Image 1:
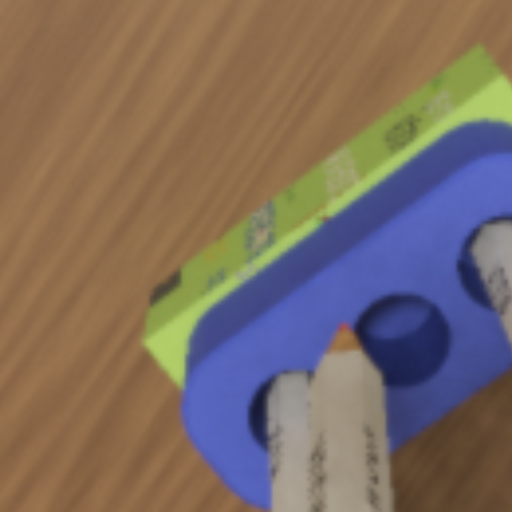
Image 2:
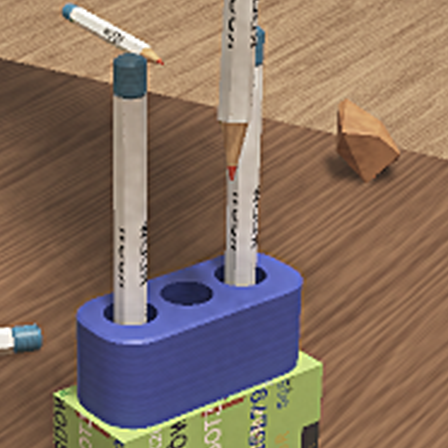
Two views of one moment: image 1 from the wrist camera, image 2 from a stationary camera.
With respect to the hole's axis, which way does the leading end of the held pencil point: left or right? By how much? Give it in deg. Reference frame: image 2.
1 deg left
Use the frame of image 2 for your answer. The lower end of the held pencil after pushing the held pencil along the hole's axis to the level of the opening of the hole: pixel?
[227, 317]
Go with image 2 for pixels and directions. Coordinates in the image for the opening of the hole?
[186, 293]
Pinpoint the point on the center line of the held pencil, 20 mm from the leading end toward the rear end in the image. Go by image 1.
[346, 399]
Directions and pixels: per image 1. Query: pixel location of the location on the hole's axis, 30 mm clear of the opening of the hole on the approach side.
[419, 410]
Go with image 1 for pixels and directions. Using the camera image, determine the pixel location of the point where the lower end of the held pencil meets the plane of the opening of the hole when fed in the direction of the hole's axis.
[330, 246]
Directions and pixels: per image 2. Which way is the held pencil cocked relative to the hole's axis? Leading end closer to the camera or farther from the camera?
closer
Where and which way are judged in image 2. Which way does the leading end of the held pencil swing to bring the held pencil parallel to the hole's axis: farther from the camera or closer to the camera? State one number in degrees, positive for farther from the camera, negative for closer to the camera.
8
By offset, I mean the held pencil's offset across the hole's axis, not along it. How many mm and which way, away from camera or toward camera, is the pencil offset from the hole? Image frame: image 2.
13.4 mm toward the camera.
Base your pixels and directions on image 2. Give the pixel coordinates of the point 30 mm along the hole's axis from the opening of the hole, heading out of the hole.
[188, 188]
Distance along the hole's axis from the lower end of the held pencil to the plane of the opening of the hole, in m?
0.0383 m
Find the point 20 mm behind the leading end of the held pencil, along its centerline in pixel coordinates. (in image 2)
[235, 100]
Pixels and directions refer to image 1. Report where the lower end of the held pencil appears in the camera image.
[343, 325]
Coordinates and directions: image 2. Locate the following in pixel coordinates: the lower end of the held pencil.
[231, 179]
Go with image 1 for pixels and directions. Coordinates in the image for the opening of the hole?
[401, 341]
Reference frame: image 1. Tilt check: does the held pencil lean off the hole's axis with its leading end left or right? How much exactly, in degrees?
3 deg right
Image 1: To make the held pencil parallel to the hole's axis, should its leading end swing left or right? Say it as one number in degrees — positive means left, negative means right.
3
